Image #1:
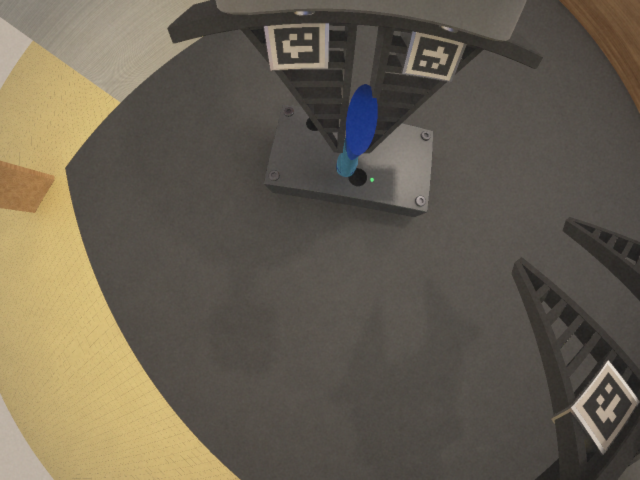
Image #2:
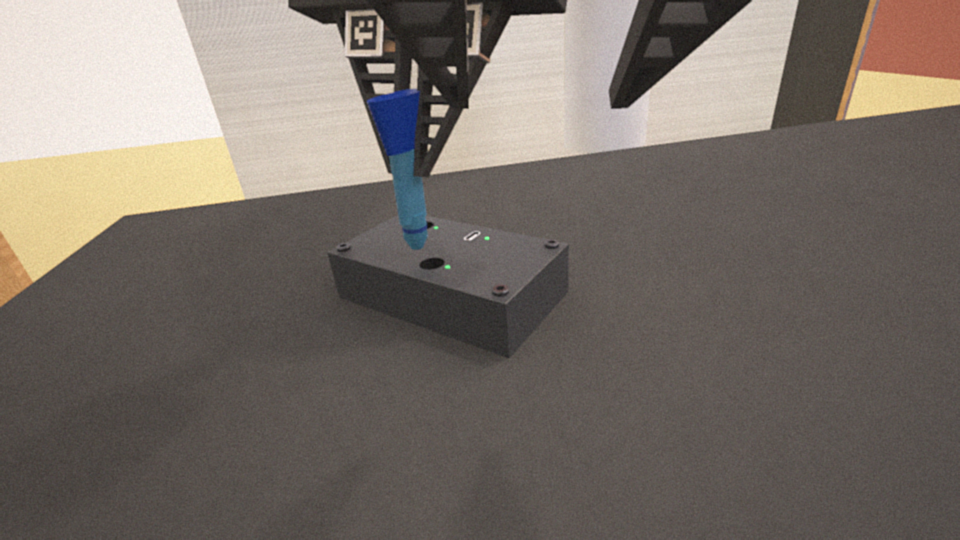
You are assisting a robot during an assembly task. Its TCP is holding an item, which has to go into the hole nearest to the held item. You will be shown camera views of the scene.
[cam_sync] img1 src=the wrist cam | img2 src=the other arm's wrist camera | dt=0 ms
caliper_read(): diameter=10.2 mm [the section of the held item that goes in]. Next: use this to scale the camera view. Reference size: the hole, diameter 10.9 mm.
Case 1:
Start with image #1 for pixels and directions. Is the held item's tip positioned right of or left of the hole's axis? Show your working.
Leading end at (344, 170), hole at (357, 177)
Gap along the axis ≈ 5.7 mm
Pushed straight in, it lands at (344, 173)
Its miss has a component of 14.1 px left
Scale that way ≈ 1.76 px/mm
Offset = 14.1 / 1.76 = 8.0 mm
So: left
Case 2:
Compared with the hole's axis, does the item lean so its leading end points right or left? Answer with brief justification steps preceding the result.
Leading end at (344, 170)
50 mm back along its center line: (357, 131)
If it were straight, that would be at (352, 130)
The difference has a component of 5.2 px right
At about 2.76 px/mm, that's 5.2 / 2.76 = 1.9 mm
Its back end leans asin(1.9 / 50) = 2° that way, so its leading end points left
So: left
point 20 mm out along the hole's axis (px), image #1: (362, 166)
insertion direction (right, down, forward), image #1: [0.04, 0.03, 1.00]
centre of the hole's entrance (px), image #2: (432, 263)
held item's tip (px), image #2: (417, 247)
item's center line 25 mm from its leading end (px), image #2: (409, 191)
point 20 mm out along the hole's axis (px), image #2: (425, 219)
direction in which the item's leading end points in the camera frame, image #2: [0.05, 0.86, 0.51]
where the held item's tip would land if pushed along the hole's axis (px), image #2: (419, 258)
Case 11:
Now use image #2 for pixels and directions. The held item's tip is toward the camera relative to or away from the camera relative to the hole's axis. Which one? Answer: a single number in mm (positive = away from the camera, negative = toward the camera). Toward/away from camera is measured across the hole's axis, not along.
+6.1
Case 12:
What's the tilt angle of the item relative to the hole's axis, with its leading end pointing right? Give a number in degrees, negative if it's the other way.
-1
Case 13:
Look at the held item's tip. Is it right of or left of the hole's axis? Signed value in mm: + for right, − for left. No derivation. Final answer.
-5.1
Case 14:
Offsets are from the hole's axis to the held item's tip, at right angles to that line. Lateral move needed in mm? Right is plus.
5.1 mm
